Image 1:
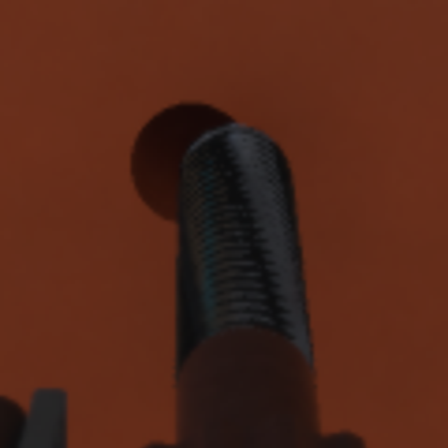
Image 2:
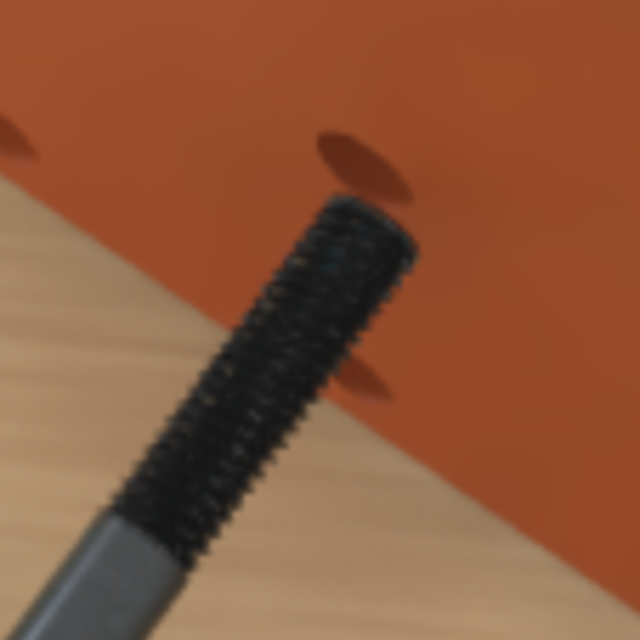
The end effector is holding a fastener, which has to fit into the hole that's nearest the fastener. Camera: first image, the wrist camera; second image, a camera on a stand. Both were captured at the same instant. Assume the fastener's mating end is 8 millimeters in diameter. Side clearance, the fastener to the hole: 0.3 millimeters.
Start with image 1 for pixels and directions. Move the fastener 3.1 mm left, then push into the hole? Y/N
No. Swing the fastener's rear end 2° left and 4° closer to the camera, pivoting on its tip. Then make that move, and guide it straight in.
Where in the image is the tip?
[235, 178]
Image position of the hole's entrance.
[191, 164]
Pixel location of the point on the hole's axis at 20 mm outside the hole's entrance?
[180, 277]
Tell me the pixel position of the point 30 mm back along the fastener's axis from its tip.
[247, 416]
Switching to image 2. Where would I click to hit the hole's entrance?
[364, 172]
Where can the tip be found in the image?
[376, 225]
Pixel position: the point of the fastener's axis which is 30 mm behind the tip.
[124, 573]
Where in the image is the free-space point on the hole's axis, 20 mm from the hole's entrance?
[191, 382]
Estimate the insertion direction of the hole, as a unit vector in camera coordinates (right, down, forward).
[0.61, -0.70, 0.38]
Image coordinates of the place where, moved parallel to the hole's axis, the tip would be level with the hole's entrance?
[400, 196]
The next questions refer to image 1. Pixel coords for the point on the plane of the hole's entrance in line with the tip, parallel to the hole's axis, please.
[235, 164]
